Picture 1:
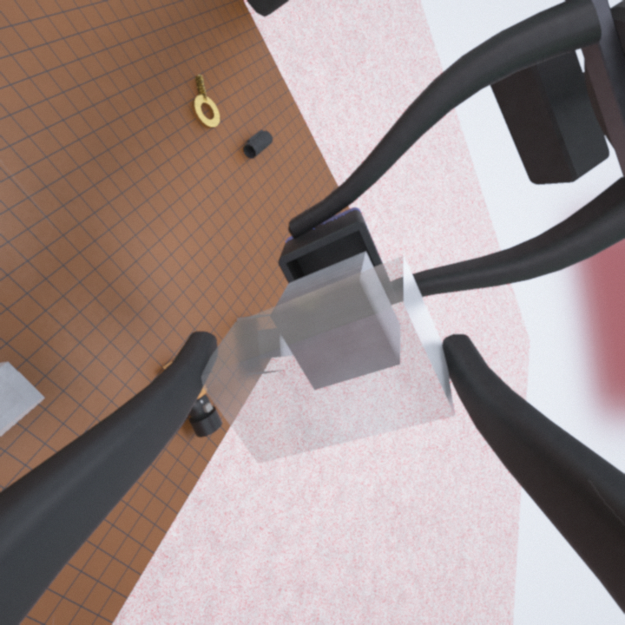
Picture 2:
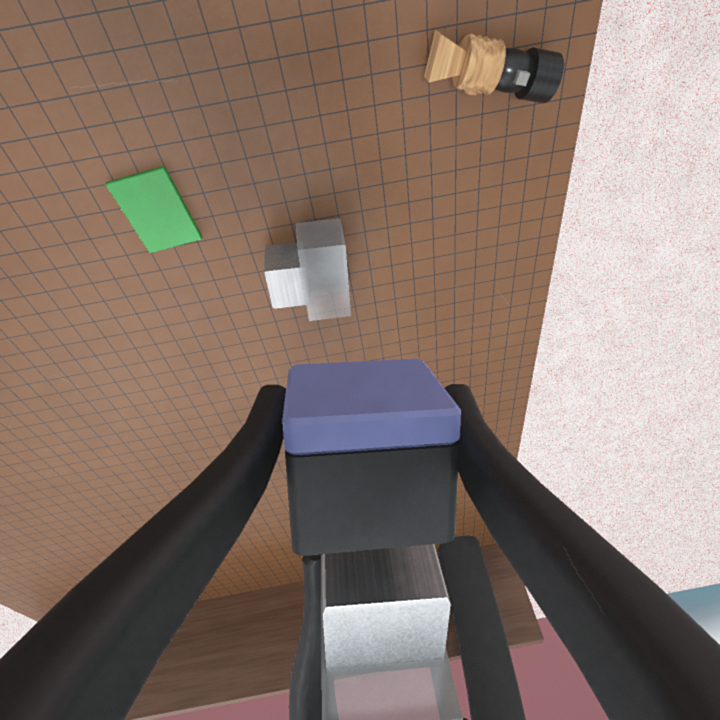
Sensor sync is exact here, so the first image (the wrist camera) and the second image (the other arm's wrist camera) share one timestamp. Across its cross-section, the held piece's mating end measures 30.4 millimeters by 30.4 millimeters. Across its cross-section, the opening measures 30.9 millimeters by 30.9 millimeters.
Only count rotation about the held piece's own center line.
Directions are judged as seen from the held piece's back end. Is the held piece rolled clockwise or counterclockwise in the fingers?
counterclockwise
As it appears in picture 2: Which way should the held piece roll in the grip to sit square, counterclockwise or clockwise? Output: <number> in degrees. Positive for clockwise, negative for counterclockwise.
-27.0
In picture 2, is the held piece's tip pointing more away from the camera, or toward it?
toward
